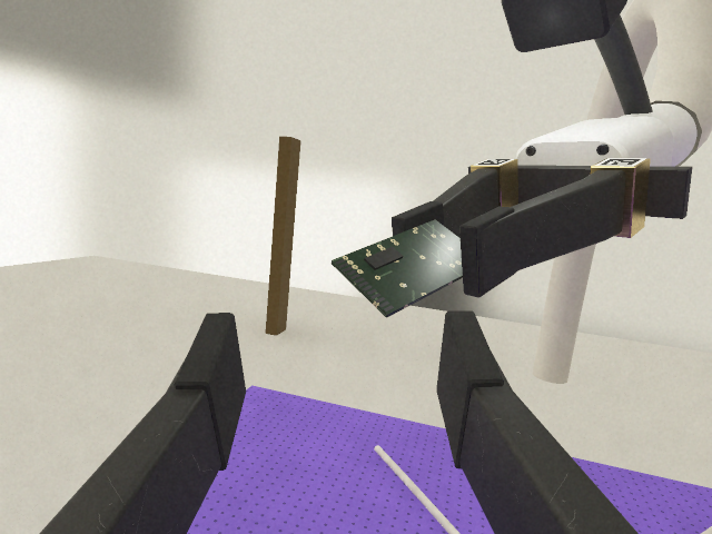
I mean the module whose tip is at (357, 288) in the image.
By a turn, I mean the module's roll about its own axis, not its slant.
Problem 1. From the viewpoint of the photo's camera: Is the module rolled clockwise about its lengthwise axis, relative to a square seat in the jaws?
yes

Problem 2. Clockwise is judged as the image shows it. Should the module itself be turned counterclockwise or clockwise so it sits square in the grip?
counterclockwise

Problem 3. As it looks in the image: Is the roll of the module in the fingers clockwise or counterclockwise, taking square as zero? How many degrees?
clockwise, 28°

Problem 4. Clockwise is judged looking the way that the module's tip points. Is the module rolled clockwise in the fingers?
no
